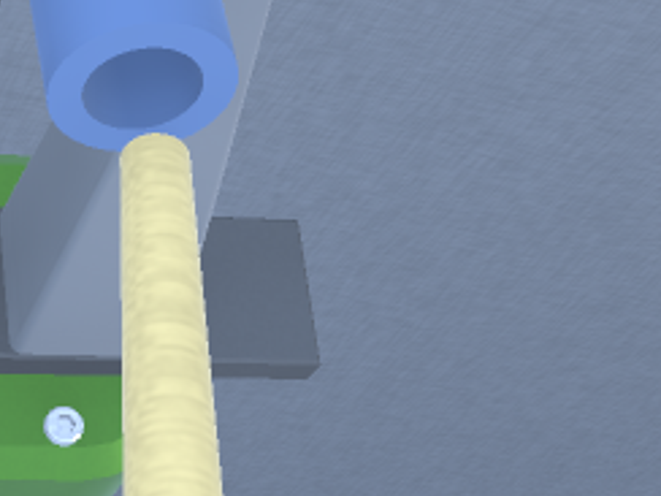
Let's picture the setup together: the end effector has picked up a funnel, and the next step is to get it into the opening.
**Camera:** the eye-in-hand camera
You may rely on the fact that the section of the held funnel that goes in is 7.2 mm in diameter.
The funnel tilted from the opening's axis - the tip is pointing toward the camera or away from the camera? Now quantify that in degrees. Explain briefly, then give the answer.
Tip at [154, 159]
30 mm back along its center line: [170, 446]
If it were straight, that would be at [219, 478]
The difference has a component of 33.4 px toward the camera
At about 6.47 px/mm, that's 33.4 / 6.47 = 5.2 mm
Its tail end leans asin(5.2 / 30) = 10° that way, so its tip points away from the camera
Answer: Away, 10°
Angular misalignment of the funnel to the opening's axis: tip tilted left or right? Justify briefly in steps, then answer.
Tip at [154, 159]
30 mm back along its center line: [170, 446]
If it were straight, that would be at [219, 478]
The difference has a component of 41.2 px left
At about 13.83 px/mm, that's 41.2 / 13.83 = 3.0 mm
Its tail end leans asin(3.0 / 30) = 6° that way, so its tip points right
Answer: Right
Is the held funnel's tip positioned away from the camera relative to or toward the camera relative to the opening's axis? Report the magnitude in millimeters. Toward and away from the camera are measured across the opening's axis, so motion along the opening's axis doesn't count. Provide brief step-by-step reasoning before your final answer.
Tip at [154, 159], opening at [142, 89]
Gap along the axis ≈ 4.5 mm
Pushed straight in, it lands at [146, 117]
Its miss has a component of 28.4 px away from the camera
Scale that way ≈ 7.67 px/mm
Offset = 28.4 / 7.67 = 3.7 mm
Answer: Away, 3.7 mm
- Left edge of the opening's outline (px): [82, 102]
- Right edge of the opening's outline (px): [203, 76]
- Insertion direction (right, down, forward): [-0.12, -0.83, 0.54]
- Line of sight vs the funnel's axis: 43°
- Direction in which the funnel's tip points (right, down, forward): [0.01, -0.75, 0.66]
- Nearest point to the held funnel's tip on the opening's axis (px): [151, 131]
